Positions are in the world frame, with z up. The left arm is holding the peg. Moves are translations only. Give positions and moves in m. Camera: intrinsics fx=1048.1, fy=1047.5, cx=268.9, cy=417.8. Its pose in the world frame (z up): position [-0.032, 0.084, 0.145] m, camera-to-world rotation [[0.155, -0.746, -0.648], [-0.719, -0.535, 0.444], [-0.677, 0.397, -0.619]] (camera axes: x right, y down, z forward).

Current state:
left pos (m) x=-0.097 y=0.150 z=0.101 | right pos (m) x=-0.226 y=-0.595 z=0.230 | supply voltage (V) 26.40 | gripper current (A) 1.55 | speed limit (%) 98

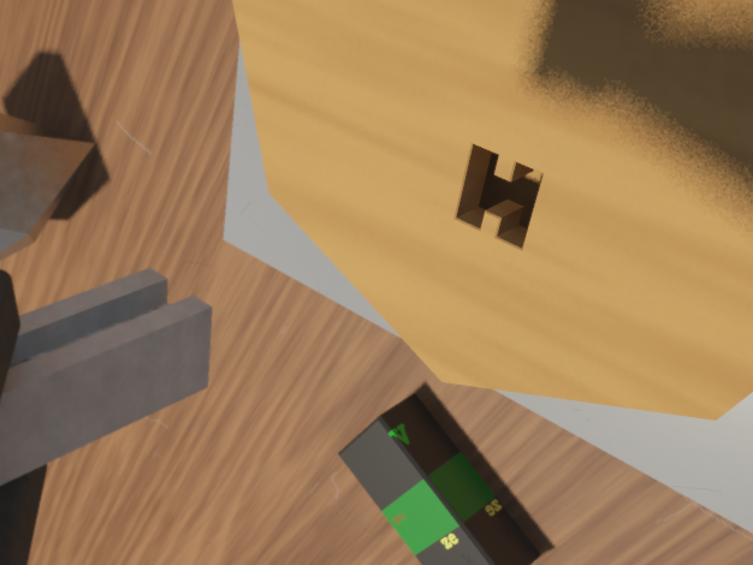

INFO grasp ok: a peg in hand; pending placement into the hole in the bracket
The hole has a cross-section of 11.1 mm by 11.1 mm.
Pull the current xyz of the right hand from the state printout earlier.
x=-0.226 y=-0.595 z=0.230
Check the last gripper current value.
1.55 A
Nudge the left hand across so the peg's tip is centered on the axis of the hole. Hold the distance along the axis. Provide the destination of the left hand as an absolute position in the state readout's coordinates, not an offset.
x=-0.097 y=0.147 z=0.101
